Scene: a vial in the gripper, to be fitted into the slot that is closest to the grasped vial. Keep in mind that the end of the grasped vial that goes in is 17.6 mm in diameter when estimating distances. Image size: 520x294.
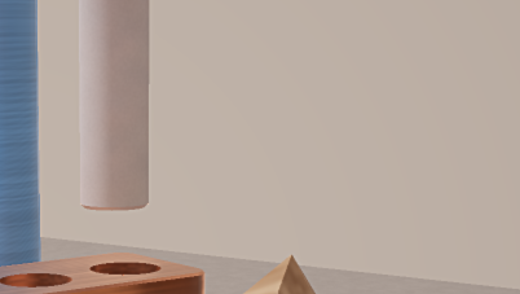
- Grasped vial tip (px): (114, 206)
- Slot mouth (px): (125, 268)
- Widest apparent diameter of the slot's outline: 71 px
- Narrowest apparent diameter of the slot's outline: 13 px
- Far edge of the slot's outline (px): (125, 262)
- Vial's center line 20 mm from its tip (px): (114, 128)
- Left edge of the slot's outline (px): (89, 268)
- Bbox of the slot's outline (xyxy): [89, 262, 161, 274]
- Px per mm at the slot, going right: 3.8
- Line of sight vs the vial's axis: 83°
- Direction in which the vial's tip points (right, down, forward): [0.03, 0.98, 0.21]
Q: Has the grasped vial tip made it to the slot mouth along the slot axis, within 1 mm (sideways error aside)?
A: No
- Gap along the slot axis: 16.5 mm
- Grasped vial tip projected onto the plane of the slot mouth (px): (114, 269)
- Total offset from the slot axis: 3.2 mm
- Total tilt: 0°
